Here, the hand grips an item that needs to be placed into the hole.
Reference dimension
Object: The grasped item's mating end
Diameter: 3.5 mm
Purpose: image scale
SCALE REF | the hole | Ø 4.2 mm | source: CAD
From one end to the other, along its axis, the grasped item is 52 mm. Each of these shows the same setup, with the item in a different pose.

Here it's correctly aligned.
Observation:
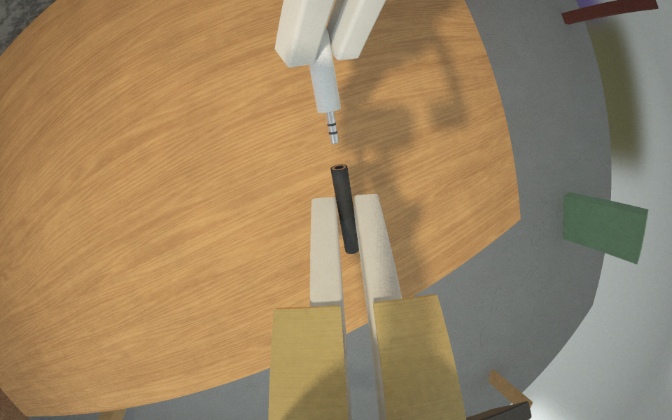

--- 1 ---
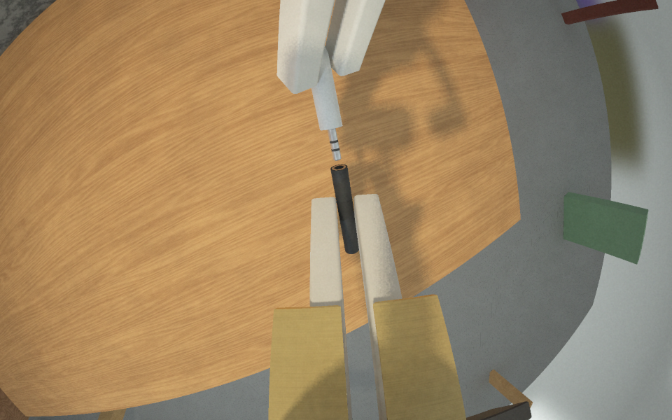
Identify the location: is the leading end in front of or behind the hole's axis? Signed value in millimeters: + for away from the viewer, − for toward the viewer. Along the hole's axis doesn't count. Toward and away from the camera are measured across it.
0.0
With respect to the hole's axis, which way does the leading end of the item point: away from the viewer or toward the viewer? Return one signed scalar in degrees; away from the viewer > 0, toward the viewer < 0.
-6
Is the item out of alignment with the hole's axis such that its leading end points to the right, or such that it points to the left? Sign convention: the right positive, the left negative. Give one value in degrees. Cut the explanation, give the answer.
2
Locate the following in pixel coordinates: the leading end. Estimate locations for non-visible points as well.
(337, 160)

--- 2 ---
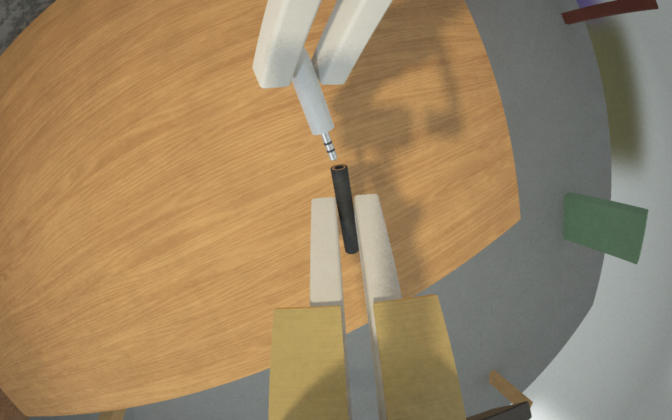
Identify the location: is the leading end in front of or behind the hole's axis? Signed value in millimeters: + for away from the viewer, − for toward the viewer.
0.5
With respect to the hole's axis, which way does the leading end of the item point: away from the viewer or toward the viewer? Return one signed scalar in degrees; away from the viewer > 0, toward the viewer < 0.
6
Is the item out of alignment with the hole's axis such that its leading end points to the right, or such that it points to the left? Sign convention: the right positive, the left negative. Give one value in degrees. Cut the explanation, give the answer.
9
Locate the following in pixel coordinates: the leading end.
(333, 159)

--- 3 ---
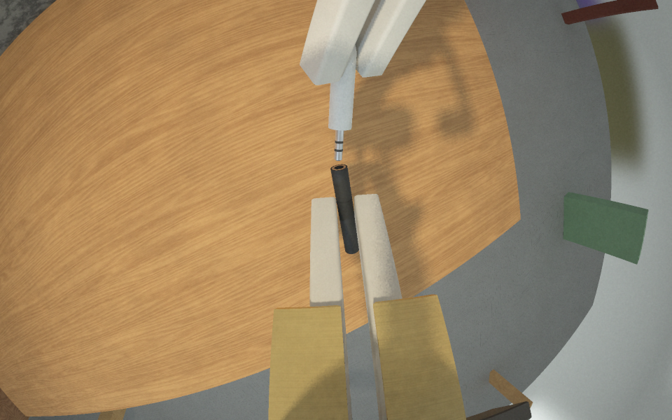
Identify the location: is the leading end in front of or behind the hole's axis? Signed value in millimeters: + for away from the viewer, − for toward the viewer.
0.0
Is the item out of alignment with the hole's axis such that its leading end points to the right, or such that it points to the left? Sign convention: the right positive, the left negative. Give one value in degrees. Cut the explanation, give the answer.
-12
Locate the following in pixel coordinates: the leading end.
(338, 160)

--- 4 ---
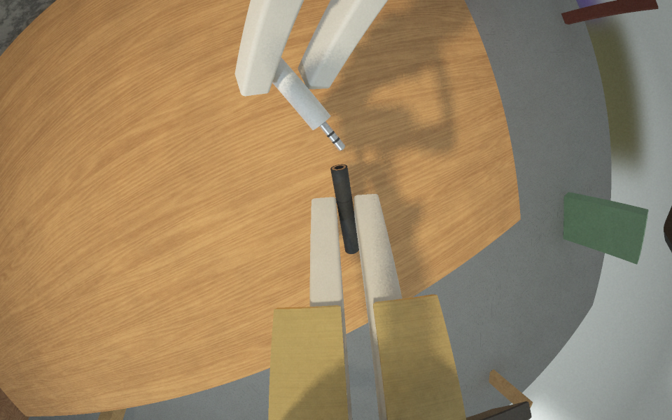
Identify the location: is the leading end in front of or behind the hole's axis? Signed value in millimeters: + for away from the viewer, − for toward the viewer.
0.1
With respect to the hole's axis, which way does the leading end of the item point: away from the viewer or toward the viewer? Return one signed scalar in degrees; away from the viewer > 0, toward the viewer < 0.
-3
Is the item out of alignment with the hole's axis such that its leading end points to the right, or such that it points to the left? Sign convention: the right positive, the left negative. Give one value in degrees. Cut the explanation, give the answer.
29
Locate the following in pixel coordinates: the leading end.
(342, 148)

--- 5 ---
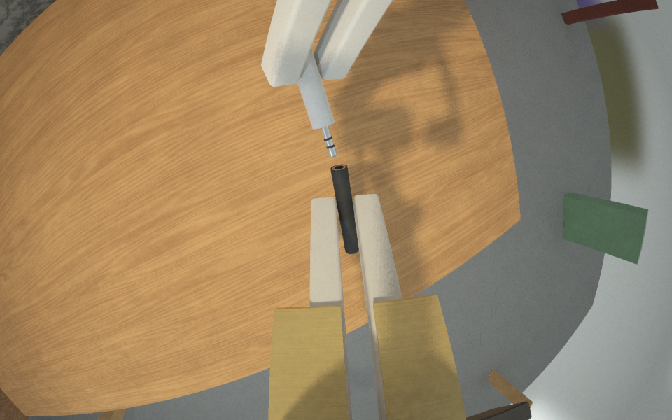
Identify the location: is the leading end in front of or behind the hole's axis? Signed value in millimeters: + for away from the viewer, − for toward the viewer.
0.7
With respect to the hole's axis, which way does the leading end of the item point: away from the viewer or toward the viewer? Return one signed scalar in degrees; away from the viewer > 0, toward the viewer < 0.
-2
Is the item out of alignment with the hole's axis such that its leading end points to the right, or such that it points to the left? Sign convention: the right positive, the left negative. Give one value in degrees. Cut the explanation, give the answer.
7
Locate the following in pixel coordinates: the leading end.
(333, 156)

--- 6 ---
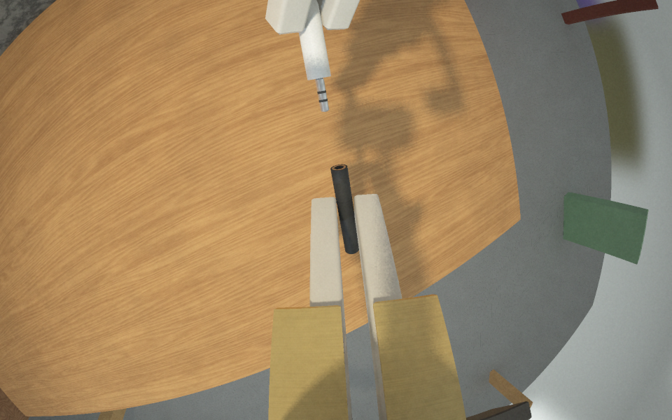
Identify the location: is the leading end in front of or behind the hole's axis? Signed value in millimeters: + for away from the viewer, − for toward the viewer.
2.5
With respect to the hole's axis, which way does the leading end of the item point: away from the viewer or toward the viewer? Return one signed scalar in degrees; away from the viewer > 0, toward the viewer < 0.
0
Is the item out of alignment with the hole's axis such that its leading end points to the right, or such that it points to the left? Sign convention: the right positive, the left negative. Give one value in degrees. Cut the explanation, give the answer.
0
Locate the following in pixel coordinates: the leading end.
(325, 111)

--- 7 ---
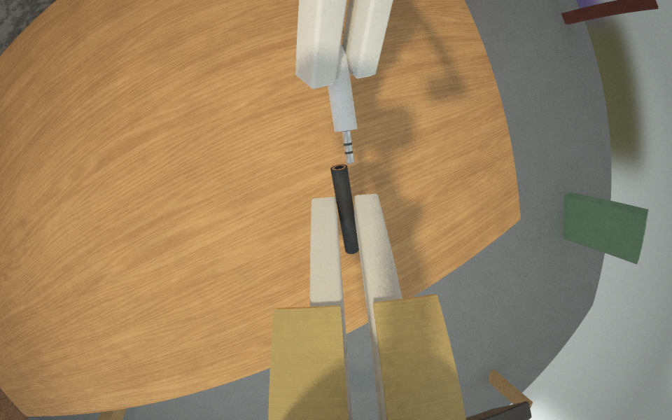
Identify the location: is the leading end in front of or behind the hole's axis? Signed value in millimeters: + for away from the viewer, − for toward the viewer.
-1.8
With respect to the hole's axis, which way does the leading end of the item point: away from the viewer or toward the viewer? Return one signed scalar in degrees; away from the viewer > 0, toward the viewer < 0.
-11
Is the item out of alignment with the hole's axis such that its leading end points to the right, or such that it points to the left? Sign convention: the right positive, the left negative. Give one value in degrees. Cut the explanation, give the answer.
-1
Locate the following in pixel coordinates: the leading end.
(350, 163)
